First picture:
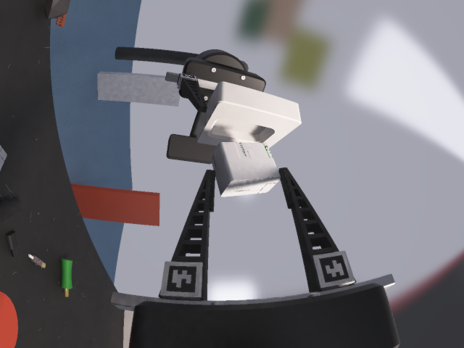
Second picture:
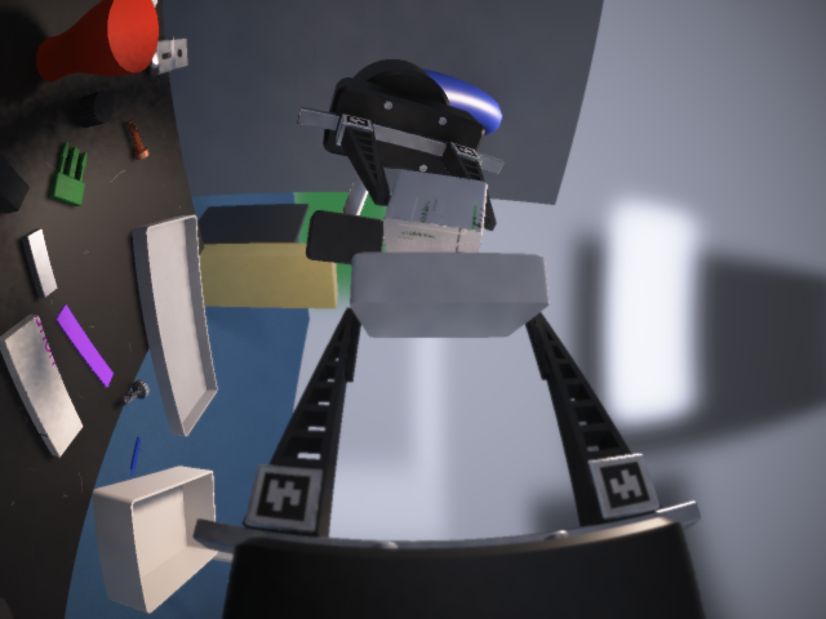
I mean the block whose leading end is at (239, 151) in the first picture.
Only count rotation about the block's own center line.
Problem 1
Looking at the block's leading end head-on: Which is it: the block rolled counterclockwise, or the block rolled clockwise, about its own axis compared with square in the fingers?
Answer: Counterclockwise
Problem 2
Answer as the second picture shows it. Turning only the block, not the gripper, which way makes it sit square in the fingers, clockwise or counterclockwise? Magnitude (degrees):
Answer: Clockwise, 22 degrees
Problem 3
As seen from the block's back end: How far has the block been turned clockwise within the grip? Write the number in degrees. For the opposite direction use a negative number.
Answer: 22
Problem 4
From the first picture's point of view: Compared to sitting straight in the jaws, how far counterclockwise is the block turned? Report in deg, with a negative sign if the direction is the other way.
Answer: -22
